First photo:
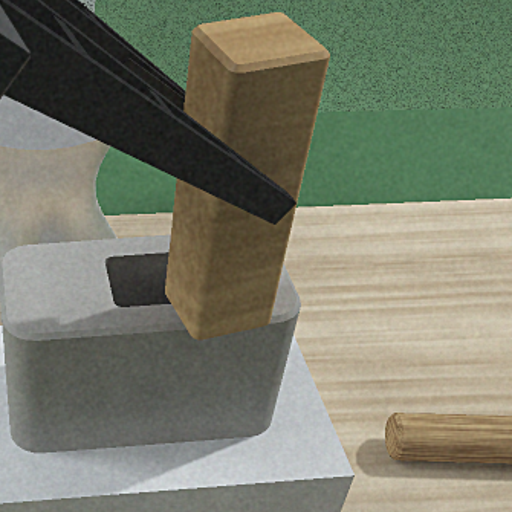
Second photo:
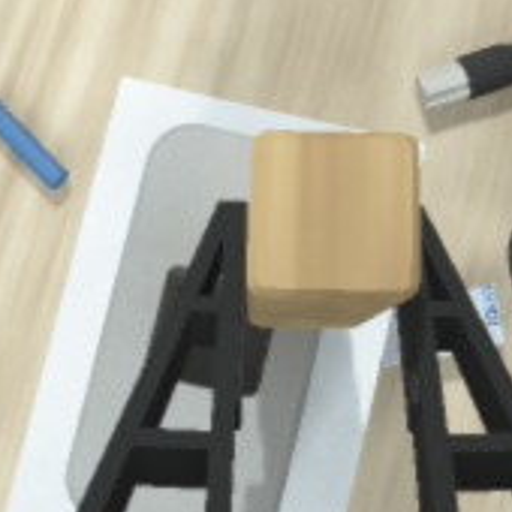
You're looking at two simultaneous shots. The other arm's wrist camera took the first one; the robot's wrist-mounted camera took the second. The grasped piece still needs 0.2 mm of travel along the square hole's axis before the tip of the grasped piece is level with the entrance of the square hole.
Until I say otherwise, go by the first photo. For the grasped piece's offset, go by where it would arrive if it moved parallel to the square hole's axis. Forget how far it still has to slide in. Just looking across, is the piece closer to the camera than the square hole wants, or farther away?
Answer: closer
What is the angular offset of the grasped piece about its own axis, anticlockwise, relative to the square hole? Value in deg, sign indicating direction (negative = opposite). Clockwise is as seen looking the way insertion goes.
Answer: 11
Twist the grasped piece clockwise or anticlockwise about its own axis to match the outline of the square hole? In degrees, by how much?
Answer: Clockwise, 11°
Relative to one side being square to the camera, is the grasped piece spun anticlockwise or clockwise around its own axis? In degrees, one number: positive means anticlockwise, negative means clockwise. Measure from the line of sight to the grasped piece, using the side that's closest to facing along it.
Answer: 30
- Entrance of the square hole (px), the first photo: [148, 278]
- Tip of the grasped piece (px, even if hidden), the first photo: [215, 309]
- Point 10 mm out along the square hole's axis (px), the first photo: [151, 248]
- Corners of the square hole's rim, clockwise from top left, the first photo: [103, 257], [180, 251], [196, 301], [115, 307]
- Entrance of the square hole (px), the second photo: [212, 331]
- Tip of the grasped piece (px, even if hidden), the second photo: [307, 270]
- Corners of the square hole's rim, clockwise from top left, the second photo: [169, 261], [283, 288], [256, 401], [141, 373]
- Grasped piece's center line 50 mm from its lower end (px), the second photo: [324, 235]
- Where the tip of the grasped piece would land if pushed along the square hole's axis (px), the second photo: [307, 271]
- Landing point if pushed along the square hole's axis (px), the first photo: [215, 309]
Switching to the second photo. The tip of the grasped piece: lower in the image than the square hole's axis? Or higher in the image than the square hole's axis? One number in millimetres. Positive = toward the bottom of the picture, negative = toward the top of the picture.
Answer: -11.0
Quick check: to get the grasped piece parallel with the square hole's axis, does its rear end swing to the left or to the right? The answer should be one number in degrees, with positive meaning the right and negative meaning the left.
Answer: 0
